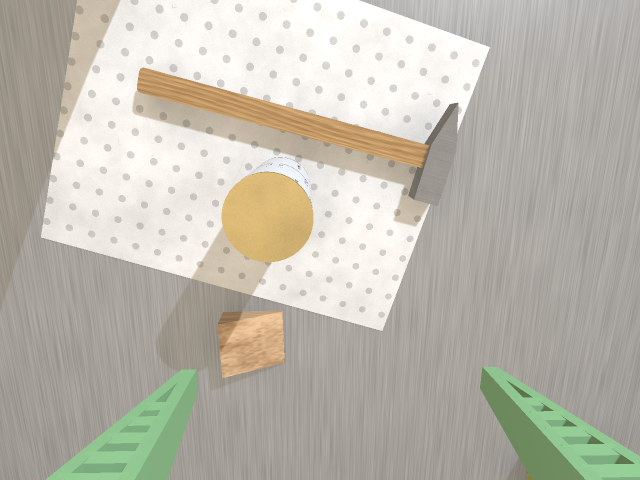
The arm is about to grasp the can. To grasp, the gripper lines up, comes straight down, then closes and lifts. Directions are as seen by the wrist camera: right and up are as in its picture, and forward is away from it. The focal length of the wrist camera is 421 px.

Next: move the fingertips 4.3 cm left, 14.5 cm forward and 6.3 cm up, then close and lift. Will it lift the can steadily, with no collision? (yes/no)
yes
